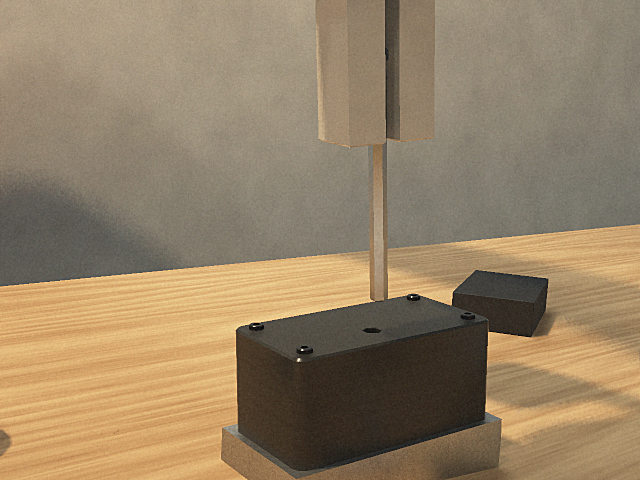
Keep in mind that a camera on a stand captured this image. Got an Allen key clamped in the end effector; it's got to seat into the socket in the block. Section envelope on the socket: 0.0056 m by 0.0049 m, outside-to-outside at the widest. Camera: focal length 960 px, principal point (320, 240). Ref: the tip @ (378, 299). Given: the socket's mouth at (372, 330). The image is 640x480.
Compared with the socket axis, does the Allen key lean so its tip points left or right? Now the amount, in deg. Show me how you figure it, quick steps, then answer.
Tip at (378, 299)
30 mm back along its center line: (377, 195)
If it were straight, that would be at (380, 194)
The difference has a component of 2.1 px left
At about 3.62 px/mm, that's 2.1 / 3.62 = 0.6 mm
Its back end leans asin(0.6 / 30) = 1° that way, so its tip points right
=> right, 1 deg
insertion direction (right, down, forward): [0.00, 0.98, 0.20]
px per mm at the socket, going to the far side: 1.0
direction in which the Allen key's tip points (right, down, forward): [0.02, 0.97, 0.24]
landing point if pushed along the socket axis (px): (378, 332)
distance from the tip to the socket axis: 2.7 mm
